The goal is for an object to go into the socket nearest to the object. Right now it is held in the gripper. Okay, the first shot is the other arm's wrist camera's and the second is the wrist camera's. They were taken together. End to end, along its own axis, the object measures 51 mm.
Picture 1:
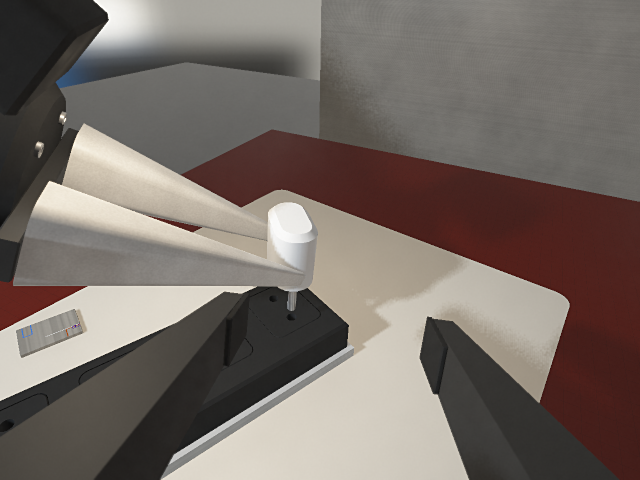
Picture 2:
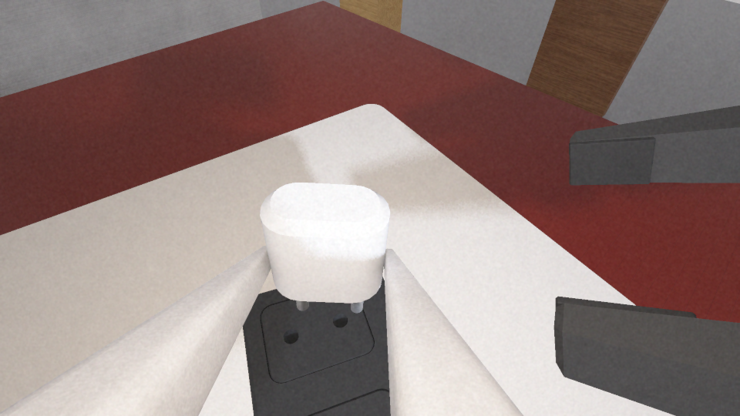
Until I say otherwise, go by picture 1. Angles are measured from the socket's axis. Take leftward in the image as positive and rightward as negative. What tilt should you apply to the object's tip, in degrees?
-4.6°
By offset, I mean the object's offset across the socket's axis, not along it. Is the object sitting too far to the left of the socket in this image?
No
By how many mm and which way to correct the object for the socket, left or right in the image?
3.0 mm left
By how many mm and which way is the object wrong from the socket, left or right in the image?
3.0 mm right
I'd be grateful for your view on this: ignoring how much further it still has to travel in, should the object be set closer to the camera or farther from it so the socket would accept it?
farther
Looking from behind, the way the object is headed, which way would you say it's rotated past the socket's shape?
Clockwise.
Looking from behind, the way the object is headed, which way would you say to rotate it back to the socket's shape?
Counterclockwise.
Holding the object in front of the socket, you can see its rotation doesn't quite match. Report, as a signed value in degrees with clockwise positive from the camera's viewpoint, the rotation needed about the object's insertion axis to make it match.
-20.4 degrees
